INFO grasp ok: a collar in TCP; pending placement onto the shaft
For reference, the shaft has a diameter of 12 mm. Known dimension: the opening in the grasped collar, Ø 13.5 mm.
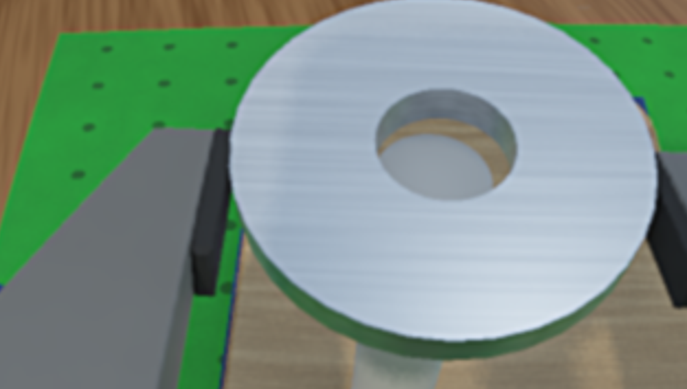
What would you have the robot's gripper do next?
Shift the collar 0.8 mm left and 0.6 mm to the near side. Then guide it straight on.
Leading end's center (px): (442, 171)
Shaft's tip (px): (432, 180)
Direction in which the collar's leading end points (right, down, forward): [0.02, 0.63, 0.77]
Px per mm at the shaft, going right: 10.2

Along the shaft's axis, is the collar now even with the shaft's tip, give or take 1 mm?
Yes
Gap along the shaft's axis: 1.0 mm
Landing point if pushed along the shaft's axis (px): (441, 177)
